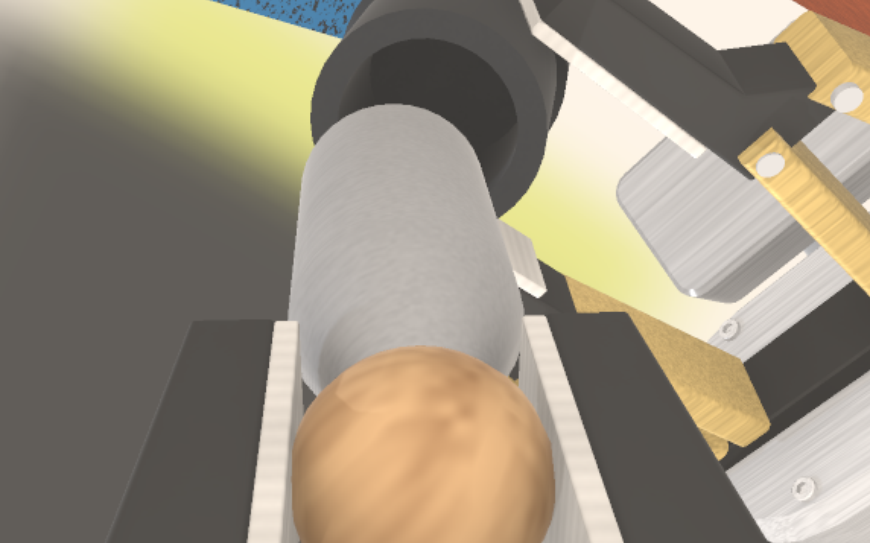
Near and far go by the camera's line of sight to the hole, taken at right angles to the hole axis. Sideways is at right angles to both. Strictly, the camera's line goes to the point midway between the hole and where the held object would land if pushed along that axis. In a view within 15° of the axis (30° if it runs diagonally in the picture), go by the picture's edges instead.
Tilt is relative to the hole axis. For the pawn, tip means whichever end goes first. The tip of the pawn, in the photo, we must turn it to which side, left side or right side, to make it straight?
right

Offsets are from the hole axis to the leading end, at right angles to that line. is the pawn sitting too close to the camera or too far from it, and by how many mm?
too far from the camera, 6.4 mm

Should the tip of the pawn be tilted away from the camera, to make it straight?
No

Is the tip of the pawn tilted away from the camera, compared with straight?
Yes

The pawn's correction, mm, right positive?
0.7 mm

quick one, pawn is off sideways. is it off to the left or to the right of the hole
to the left

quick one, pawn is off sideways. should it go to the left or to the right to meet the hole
to the right
